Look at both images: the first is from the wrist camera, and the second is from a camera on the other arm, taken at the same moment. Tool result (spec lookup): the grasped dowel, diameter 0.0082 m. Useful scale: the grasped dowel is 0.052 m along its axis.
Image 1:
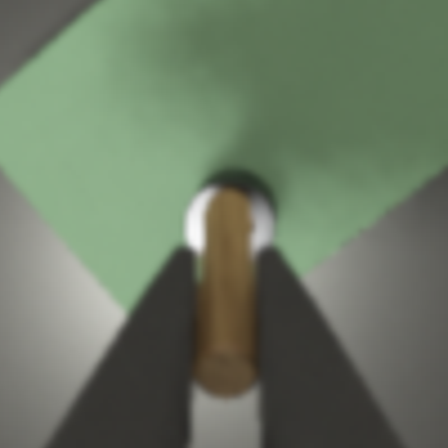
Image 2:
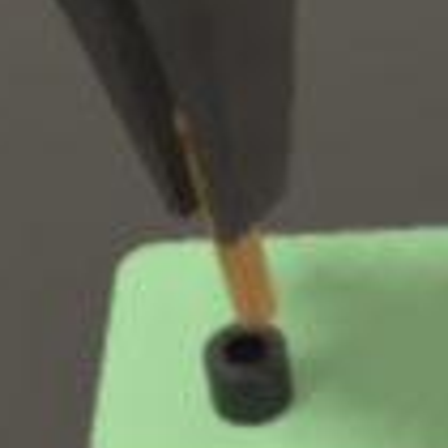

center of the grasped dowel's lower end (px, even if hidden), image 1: [227, 210]
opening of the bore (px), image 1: [230, 226]
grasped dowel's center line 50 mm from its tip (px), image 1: [226, 369]
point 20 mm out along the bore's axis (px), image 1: [221, 258]
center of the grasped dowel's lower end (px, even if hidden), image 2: [256, 311]
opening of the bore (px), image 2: [244, 348]
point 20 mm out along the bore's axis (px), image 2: [231, 267]
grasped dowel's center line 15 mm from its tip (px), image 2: [242, 259]
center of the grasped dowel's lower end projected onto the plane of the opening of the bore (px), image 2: [259, 335]
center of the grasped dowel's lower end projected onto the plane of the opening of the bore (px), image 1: [229, 202]
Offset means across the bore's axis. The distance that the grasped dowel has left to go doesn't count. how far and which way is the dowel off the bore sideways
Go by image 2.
3 mm right
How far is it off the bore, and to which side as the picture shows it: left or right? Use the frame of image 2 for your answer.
3 mm to the right
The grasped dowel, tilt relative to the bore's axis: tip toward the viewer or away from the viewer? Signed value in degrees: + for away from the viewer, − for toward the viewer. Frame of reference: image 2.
9
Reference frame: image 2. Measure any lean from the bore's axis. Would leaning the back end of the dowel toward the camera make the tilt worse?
Yes
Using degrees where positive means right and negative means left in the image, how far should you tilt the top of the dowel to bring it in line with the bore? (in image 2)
4°
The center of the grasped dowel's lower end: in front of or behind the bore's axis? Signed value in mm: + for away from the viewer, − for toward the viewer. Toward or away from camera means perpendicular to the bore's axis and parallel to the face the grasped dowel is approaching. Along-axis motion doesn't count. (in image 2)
3
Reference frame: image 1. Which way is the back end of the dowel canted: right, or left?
It's canted right.
